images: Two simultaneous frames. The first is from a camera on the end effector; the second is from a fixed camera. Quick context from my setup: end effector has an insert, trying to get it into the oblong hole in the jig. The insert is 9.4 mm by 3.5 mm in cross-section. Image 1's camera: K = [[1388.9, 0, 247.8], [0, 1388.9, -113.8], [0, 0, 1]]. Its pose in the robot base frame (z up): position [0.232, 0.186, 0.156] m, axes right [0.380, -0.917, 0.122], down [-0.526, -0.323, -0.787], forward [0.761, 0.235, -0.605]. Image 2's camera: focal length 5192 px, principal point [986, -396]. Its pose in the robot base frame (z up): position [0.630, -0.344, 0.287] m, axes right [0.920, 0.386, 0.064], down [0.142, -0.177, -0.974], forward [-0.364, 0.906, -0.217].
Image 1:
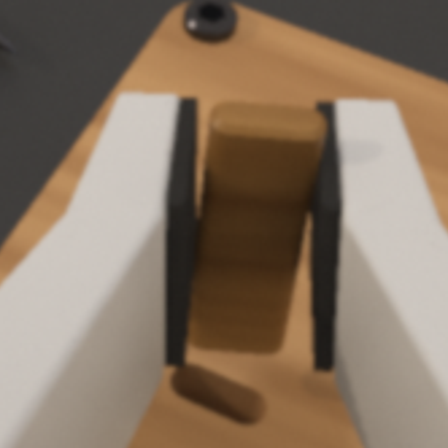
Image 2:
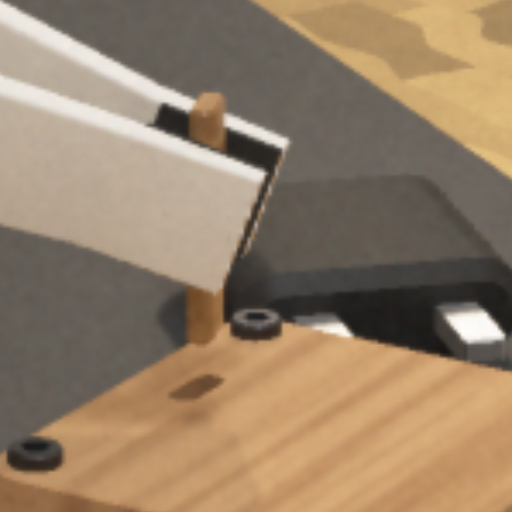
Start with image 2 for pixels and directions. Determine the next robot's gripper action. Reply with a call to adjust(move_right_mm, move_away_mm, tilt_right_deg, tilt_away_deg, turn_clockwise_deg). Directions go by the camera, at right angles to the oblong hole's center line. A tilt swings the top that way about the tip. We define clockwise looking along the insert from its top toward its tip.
adjust(-0.8, 0.8, 1, -2, 21)
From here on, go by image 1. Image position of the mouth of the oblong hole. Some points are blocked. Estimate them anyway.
[218, 393]
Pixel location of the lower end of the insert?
[234, 339]
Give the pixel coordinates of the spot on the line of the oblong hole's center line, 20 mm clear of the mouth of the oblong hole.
[243, 263]
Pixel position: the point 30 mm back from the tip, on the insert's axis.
[267, 124]
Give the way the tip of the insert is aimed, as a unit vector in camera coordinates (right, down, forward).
[-0.09, 0.77, 0.63]
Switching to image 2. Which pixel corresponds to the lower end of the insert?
[205, 334]
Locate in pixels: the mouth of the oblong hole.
[196, 388]
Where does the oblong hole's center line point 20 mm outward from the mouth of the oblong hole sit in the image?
[201, 240]
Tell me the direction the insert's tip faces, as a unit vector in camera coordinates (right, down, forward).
[-0.04, 0.98, 0.19]
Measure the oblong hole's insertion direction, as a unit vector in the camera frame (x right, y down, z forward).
[-0.06, 0.97, 0.22]
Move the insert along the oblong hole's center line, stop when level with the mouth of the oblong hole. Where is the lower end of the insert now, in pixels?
[203, 390]
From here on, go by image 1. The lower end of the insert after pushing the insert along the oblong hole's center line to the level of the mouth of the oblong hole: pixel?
[225, 385]
